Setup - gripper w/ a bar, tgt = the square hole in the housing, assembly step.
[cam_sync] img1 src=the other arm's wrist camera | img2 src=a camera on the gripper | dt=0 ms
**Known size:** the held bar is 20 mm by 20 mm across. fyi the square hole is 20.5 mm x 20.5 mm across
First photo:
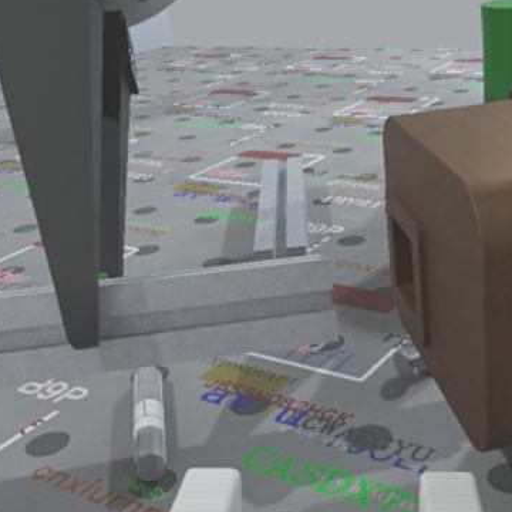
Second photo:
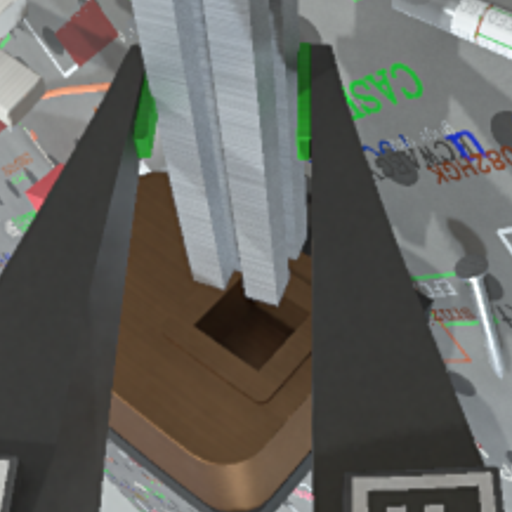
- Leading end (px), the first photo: (328, 295)
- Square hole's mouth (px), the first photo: (403, 264)
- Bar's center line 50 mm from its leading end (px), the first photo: (124, 321)
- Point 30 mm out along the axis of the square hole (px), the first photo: (287, 282)
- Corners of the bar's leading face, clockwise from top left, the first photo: (318, 254), (330, 258), (339, 341), (327, 329)
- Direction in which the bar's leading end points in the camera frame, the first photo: [0.98, -0.11, 0.17]
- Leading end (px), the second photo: (251, 257)
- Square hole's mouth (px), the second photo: (252, 319)
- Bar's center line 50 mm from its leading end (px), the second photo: (231, 109)
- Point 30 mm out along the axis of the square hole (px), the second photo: (244, 250)
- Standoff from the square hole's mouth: 20.3 mm
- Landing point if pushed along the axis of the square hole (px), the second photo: (255, 303)
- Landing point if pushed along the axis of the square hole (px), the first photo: (406, 283)
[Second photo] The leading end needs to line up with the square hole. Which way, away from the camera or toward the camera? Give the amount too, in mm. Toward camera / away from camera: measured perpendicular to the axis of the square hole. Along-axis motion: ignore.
Toward, 4.7 mm
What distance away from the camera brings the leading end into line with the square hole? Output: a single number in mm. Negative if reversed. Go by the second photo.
-4.7
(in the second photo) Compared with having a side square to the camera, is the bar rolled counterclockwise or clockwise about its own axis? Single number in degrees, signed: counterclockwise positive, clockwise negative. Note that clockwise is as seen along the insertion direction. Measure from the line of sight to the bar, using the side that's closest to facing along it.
-28
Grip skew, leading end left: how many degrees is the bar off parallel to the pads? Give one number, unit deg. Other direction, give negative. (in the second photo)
-1
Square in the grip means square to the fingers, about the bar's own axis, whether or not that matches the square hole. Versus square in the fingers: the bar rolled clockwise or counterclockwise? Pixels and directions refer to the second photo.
Clockwise
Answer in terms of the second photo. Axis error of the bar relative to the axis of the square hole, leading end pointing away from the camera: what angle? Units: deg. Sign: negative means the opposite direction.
2
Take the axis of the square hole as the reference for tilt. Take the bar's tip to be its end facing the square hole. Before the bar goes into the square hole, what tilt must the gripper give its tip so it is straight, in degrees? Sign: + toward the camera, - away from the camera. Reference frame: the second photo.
+2°
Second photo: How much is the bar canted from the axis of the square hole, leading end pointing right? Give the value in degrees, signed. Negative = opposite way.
1
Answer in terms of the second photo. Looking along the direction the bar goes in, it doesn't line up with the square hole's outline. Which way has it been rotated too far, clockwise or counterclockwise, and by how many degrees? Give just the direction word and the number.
counterclockwise 18
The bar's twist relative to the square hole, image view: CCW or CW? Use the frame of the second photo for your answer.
CCW
